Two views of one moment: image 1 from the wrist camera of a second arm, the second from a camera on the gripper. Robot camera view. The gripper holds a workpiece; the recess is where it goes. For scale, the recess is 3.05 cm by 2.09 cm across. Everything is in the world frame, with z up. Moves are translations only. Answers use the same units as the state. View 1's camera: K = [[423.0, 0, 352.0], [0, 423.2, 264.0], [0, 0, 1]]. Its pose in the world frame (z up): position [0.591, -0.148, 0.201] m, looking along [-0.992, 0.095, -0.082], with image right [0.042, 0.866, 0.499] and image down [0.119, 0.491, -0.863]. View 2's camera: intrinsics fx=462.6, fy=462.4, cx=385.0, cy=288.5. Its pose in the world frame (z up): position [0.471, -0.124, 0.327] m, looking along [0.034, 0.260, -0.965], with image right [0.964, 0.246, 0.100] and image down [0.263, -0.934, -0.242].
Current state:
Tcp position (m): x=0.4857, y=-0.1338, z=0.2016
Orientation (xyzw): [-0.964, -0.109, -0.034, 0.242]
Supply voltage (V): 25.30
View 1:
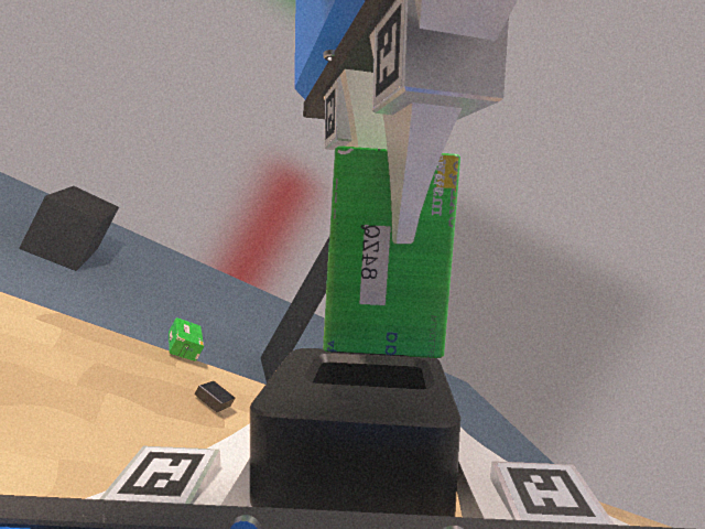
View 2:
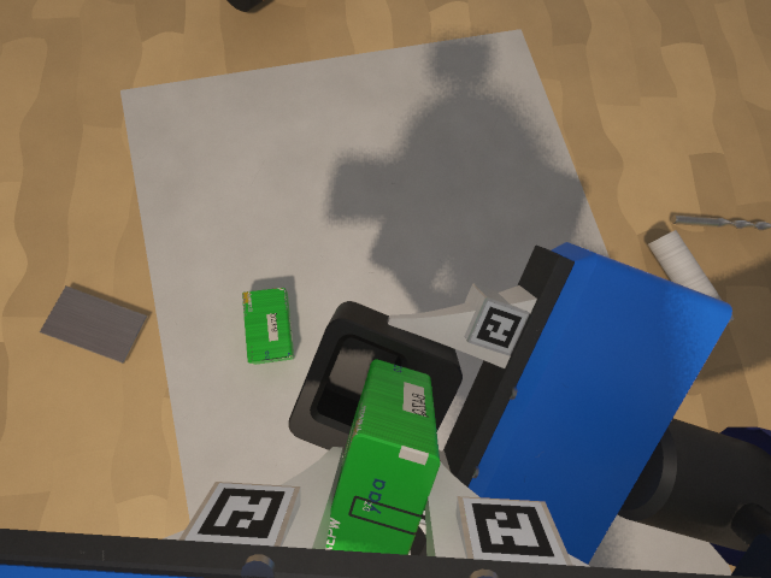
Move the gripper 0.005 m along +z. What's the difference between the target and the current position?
x=0.0000, y=0.0000, z=0.0050
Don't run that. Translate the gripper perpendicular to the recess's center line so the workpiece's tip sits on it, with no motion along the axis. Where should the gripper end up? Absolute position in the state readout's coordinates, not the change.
x=0.4749, y=-0.1350, z=0.2007
